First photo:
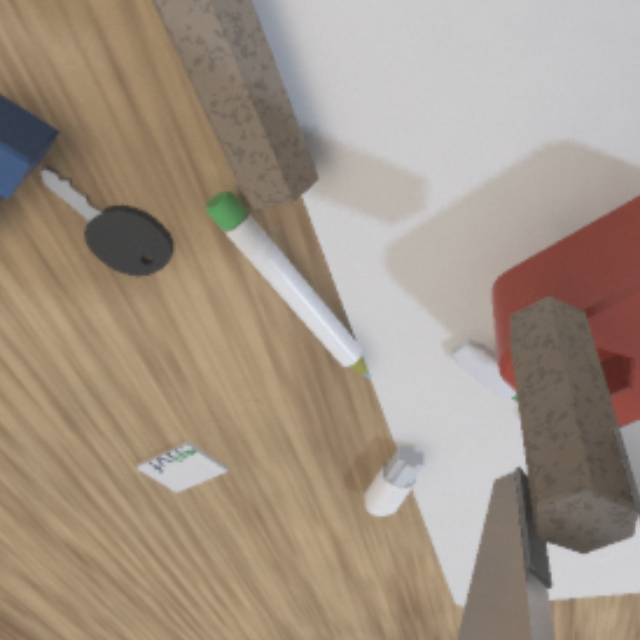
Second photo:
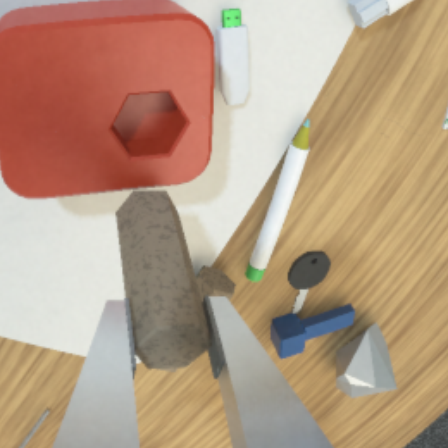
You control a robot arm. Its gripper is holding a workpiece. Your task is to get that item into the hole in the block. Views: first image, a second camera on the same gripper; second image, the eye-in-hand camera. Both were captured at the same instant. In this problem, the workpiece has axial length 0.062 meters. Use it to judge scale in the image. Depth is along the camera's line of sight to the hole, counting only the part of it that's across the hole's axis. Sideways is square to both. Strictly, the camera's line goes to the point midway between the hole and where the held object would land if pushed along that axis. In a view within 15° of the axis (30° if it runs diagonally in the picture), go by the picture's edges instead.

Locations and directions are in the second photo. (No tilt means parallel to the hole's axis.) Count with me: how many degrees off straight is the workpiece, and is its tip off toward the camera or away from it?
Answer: 4 degrees, toward the camera.

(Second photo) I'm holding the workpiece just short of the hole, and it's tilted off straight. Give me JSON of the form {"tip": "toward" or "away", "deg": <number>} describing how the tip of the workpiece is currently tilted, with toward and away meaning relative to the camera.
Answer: {"tip": "toward", "deg": 4}

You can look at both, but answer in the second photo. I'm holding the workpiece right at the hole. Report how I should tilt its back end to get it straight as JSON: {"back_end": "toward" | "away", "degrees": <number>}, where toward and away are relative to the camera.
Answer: {"back_end": "toward", "degrees": 4}

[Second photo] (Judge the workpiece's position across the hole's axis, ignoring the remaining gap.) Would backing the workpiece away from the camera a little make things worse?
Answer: Yes

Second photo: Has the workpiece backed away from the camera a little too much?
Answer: Yes

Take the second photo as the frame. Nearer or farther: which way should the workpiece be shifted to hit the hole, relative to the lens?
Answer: Nearer

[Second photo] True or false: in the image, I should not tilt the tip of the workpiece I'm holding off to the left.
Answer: False

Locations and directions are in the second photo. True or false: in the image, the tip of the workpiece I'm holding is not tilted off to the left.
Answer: True

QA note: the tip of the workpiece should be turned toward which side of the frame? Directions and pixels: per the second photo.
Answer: Left

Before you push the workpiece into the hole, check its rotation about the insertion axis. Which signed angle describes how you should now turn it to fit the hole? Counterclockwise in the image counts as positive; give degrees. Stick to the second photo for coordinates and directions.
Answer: +5°

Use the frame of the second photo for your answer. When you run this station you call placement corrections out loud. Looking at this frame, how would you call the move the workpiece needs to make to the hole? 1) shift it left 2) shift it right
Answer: 2
